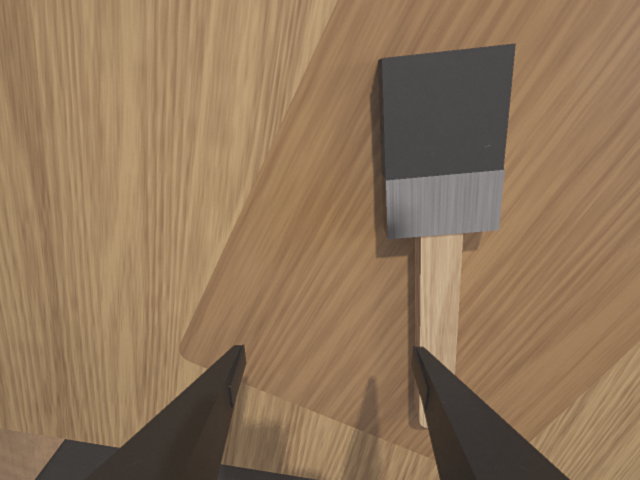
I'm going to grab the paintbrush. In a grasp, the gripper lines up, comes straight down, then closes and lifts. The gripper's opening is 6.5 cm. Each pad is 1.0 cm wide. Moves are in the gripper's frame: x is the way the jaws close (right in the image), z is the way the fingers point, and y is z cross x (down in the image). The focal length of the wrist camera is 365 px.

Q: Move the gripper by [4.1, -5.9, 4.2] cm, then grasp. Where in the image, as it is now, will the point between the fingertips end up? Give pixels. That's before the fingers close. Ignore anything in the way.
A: [424, 179]

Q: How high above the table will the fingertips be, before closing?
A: 0.4 cm

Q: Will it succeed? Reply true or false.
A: true

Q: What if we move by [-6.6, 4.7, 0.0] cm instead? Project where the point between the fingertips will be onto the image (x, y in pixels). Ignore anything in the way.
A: [180, 437]

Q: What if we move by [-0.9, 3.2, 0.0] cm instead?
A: [308, 415]

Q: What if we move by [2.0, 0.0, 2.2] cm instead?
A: [372, 320]

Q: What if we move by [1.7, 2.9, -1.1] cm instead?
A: [370, 432]

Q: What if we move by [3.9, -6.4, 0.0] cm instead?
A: [449, 194]

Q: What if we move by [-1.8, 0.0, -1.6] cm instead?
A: [278, 385]
